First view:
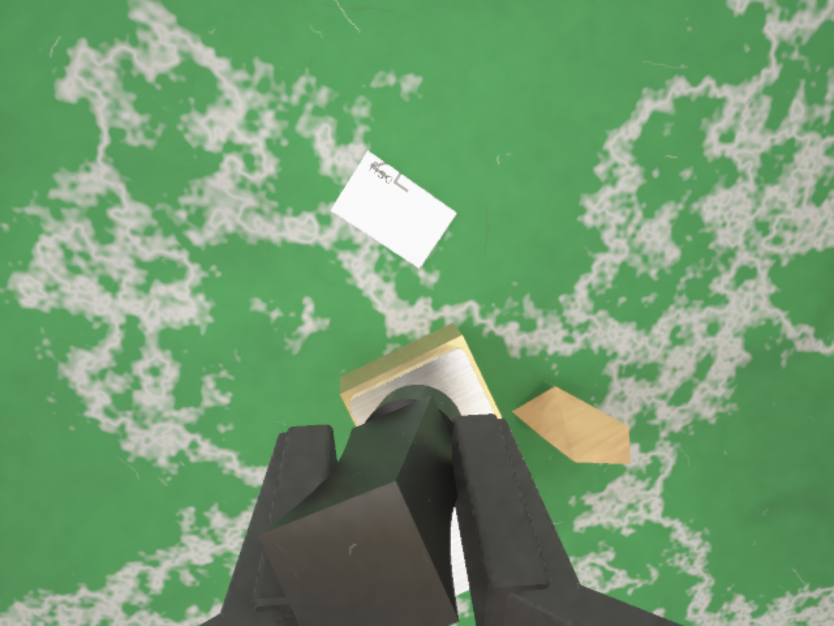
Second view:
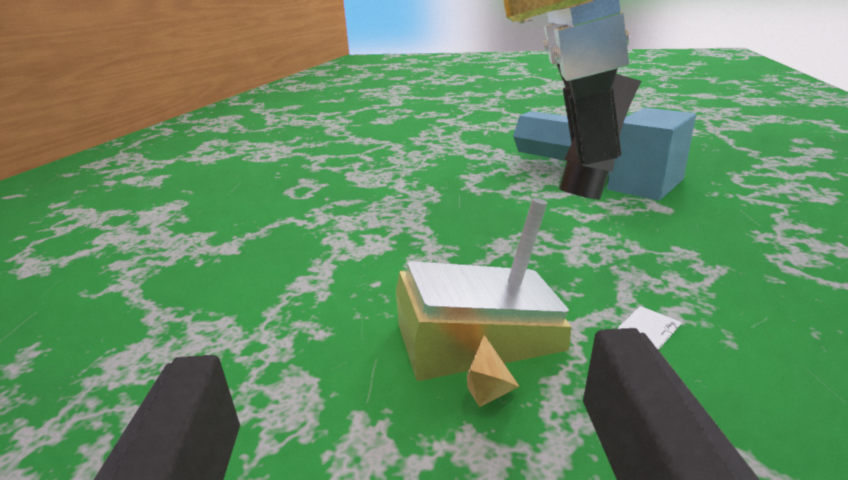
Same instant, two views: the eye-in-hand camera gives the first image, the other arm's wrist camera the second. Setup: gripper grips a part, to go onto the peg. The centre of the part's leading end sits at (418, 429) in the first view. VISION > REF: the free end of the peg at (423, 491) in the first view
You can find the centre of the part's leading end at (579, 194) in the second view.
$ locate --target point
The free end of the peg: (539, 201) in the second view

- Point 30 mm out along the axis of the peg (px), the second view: (560, 135)
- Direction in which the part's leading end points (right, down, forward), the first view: [0.14, -0.07, 0.99]
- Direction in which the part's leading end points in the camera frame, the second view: [-0.22, 0.94, 0.25]
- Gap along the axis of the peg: 7.1 mm
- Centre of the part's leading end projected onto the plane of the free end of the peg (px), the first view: (417, 420)
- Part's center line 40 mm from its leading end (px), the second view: (607, 102)
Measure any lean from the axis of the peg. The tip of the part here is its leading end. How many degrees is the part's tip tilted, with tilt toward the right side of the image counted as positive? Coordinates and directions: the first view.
8.9°
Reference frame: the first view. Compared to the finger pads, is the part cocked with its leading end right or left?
Right
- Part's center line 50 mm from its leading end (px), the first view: (358, 572)
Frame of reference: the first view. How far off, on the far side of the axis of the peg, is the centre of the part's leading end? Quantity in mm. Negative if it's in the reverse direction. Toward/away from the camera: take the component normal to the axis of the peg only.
-15.7
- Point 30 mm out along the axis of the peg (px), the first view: (432, 570)
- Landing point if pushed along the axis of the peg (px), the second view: (574, 208)
